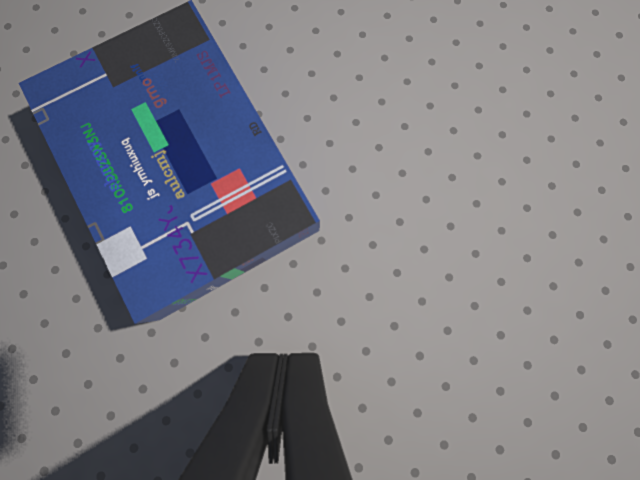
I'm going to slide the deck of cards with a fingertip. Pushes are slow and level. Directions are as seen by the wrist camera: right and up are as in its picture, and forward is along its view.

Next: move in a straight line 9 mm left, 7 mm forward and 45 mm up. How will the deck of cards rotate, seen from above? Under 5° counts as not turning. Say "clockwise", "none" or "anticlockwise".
anticlockwise

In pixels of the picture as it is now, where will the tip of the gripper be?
(257, 221)

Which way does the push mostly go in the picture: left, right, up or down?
up

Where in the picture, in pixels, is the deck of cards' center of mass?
(175, 160)

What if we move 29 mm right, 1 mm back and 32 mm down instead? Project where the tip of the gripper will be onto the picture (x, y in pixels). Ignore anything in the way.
(378, 474)

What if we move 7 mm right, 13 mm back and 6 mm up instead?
(304, 360)
